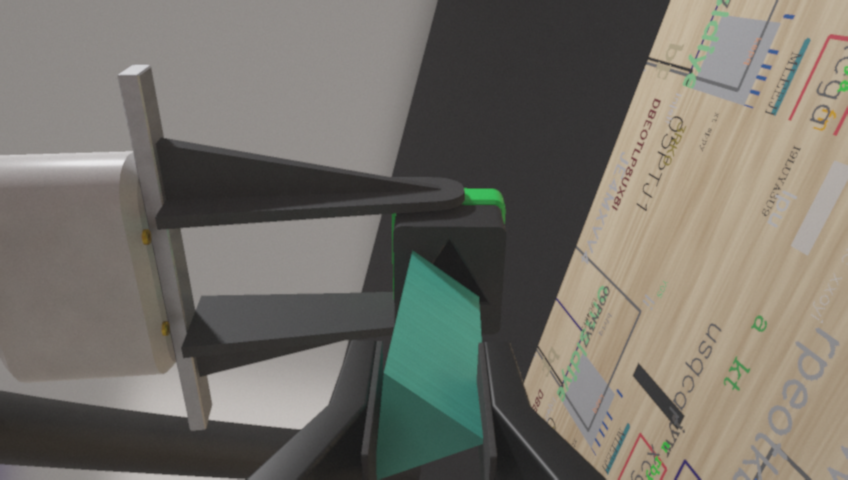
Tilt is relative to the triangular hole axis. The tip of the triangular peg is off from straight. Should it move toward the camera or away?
toward

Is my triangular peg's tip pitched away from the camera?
Yes.

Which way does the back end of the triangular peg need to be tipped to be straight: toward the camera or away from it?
The back end needs to be tipped away from the camera.

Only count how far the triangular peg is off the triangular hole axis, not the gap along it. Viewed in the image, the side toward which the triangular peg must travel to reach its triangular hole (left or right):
Right

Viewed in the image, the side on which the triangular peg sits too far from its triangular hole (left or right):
Left

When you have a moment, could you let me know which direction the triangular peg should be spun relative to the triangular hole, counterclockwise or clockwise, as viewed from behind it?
Clockwise

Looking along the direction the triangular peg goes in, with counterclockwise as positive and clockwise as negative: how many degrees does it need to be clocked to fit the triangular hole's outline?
-25°

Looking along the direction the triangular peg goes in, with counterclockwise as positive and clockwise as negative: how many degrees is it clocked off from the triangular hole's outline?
25°

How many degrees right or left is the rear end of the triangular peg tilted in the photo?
2° left.

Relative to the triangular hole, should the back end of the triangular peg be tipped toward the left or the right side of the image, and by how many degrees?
Toward the right side, 2 degrees

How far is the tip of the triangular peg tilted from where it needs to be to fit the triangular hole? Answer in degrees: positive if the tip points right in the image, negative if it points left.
+2°

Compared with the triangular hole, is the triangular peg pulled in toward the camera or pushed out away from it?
Pushed out

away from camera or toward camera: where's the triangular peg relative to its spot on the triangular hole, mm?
away from camera, 1 mm
